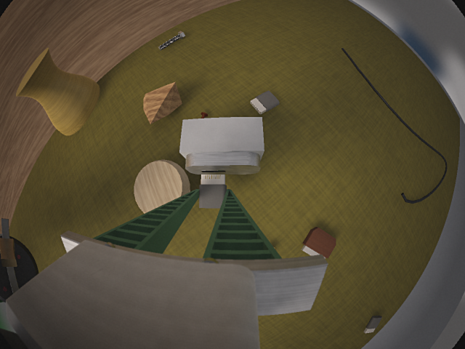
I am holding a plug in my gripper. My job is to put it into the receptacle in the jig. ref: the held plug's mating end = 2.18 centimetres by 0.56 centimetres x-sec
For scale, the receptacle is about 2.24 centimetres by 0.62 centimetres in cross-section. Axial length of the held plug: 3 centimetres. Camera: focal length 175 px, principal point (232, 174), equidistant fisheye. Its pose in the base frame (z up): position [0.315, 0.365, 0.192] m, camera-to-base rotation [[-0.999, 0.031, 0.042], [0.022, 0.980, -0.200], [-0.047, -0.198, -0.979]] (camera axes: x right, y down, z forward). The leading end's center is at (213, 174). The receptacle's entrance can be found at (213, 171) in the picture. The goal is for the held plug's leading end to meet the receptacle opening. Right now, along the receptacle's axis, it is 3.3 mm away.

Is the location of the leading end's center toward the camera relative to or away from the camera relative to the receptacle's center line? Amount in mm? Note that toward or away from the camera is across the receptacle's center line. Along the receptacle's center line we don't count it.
Hard to tell from this view: probably between 3.0 mm toward and 15.0 mm away. I'd look again from closer, or from another side.
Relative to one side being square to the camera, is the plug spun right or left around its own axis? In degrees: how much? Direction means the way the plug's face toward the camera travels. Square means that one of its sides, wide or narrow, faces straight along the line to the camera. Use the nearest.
Left, 9 deg
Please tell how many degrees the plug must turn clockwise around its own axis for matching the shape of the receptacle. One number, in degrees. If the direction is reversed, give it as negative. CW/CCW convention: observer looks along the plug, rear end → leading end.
0
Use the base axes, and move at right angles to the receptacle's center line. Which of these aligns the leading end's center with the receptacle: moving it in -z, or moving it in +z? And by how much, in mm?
Unclear from this view: somewhere between 8.0 mm -z and 7.0 mm +z. A closer look or another angle would help.
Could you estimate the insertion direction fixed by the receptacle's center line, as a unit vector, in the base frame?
[-0.02, -1.00, 0.00]
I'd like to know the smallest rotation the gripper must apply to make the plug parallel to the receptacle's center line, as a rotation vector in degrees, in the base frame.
[0, 0, 0]
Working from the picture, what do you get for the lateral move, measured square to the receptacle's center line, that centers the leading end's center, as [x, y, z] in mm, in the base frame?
[-0.1, 0.0, -0.1]
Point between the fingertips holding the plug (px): (213, 192)
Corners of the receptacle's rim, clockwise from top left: (200, 170), (225, 170), (225, 172), (202, 172)
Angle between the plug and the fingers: 69 deg
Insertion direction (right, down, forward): [0.00, -0.98, 0.20]
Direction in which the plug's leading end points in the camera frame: [0.01, -0.98, 0.19]
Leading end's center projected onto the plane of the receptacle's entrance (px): (213, 171)
